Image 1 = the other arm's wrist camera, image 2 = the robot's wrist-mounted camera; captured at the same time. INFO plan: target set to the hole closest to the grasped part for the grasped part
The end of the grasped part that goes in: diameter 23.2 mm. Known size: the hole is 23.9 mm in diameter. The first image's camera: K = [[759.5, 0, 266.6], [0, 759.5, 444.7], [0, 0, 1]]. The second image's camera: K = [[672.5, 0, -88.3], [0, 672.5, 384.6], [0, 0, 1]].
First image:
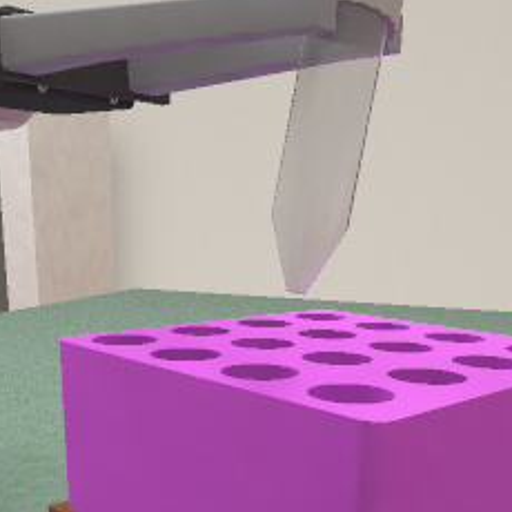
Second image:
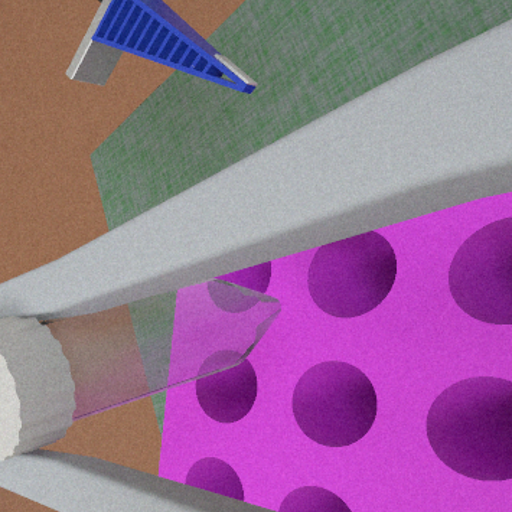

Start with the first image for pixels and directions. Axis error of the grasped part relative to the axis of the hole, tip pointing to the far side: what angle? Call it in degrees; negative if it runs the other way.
-11.2
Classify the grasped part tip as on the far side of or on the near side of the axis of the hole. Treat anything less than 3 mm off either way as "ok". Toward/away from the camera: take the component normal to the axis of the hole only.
far side
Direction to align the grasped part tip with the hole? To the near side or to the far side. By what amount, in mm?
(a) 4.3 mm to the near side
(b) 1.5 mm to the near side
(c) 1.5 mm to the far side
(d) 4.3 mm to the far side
a
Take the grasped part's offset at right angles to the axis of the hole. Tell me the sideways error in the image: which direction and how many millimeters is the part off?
Right, 10.2 mm
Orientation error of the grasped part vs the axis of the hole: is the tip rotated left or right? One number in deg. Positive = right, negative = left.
-9.2
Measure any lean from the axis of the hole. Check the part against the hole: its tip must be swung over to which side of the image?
Right
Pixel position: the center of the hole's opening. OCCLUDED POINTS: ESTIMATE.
(259,371)
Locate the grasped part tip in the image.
(296,292)
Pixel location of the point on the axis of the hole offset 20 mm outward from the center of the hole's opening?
(261,304)
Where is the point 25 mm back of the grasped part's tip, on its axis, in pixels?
(312,207)
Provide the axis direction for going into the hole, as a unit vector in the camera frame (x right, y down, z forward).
[-0.02, 0.95, 0.30]
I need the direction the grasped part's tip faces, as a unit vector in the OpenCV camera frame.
[-0.19, 0.98, 0.11]
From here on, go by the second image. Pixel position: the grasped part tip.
(271,307)
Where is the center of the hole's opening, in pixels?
(349,273)
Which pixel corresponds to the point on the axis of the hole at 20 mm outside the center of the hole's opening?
(299,268)
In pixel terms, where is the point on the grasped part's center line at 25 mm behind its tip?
(203,327)
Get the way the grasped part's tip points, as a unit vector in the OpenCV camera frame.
[0.89, -0.25, 0.39]
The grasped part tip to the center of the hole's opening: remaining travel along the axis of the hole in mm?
23.4 mm
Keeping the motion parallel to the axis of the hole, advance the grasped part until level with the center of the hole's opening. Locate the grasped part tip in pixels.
(329,311)
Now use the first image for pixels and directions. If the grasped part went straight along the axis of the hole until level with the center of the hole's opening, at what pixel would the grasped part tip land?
(293,369)
